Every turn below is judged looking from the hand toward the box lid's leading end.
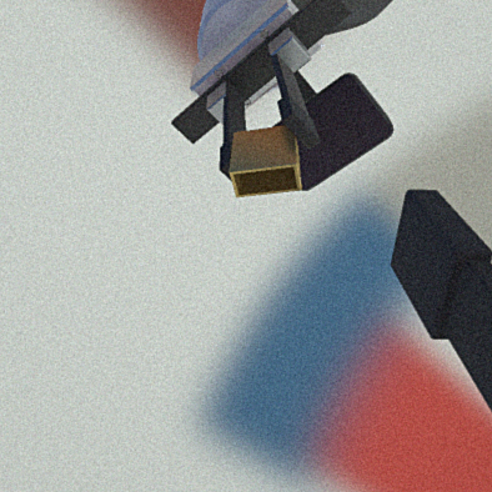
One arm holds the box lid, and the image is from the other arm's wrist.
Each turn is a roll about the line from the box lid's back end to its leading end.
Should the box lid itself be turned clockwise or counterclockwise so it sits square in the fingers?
Clockwise
